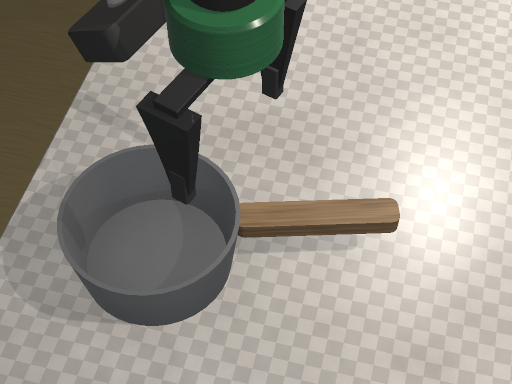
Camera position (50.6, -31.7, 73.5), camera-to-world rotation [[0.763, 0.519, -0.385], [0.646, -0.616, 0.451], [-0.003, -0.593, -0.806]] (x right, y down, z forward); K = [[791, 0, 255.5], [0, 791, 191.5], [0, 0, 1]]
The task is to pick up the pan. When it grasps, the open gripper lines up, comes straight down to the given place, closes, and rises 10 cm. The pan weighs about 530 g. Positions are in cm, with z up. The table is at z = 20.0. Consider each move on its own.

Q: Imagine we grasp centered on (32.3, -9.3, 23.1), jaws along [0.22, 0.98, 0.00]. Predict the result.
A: A finger hits the pan on the way in.

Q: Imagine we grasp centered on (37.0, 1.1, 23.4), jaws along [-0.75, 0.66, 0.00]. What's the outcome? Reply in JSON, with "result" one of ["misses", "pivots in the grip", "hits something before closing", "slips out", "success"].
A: {"result": "slips out"}
